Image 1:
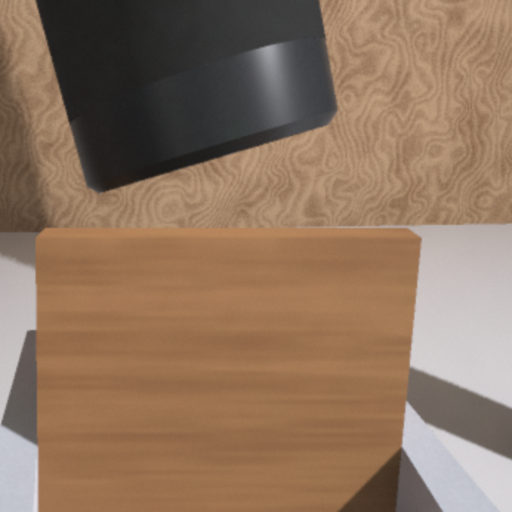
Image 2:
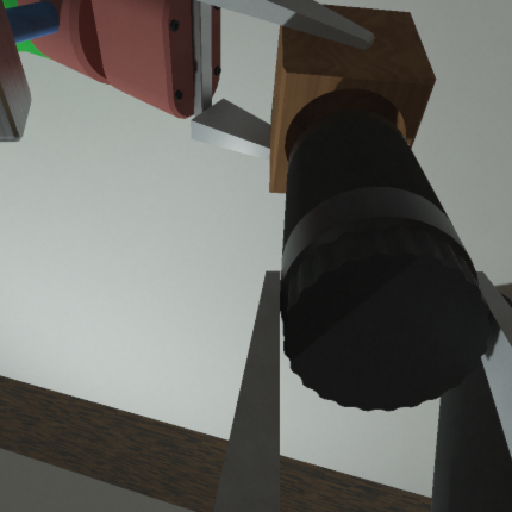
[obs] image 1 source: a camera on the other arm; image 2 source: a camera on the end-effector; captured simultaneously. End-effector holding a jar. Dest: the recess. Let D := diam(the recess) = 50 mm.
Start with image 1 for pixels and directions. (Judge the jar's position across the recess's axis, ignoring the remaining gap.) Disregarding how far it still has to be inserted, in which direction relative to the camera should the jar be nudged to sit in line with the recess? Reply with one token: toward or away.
toward
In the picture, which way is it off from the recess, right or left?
right
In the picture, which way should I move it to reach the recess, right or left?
left
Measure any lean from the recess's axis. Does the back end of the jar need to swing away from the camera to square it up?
Yes
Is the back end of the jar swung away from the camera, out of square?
No
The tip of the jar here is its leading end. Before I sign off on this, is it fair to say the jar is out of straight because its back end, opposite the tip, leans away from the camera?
No
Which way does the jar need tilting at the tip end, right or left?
Left
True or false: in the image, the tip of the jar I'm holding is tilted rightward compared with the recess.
True
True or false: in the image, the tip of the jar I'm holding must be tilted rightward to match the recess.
False
